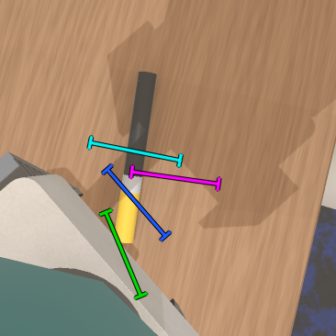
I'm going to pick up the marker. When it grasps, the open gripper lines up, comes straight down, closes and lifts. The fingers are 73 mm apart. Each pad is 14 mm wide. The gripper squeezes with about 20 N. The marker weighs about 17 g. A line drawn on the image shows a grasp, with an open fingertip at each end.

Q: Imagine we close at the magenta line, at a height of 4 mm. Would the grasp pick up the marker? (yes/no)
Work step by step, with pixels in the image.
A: Open fingertips: (131, 171) and (218, 184)
Way in: a finger hits the marker at (129, 180).
Answer: no
